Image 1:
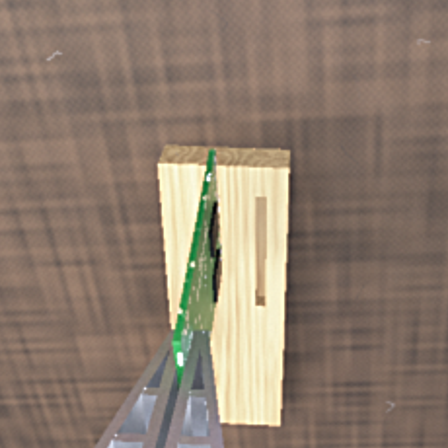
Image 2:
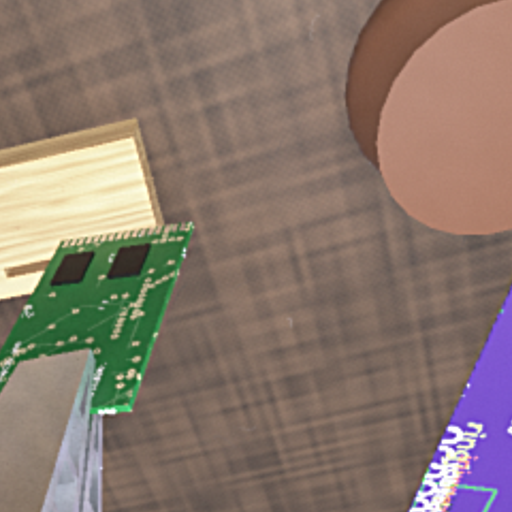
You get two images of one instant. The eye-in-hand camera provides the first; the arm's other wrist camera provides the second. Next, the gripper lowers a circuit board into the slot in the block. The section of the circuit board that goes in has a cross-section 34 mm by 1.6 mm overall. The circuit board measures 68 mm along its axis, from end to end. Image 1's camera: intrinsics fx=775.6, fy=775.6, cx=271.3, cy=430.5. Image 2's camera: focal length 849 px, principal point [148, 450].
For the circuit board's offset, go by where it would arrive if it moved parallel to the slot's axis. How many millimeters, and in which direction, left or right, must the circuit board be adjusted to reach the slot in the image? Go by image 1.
14 mm, right

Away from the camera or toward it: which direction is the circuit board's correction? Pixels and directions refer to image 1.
Away from the camera.

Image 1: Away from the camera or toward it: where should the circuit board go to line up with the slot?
Away from it

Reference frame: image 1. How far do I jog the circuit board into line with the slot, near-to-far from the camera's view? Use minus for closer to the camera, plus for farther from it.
+18 mm

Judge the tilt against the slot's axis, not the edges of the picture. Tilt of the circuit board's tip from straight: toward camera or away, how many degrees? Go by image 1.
Toward, 9°

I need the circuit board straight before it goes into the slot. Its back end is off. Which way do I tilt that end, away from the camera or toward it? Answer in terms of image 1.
Toward the camera.

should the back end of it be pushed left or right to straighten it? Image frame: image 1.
left

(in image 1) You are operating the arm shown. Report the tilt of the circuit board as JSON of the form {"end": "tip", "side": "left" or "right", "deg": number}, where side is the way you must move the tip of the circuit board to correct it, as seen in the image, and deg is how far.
{"end": "tip", "side": "right", "deg": 2}

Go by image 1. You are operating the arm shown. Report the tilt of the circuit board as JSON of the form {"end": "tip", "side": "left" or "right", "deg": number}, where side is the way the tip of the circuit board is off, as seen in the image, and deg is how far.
{"end": "tip", "side": "left", "deg": 2}
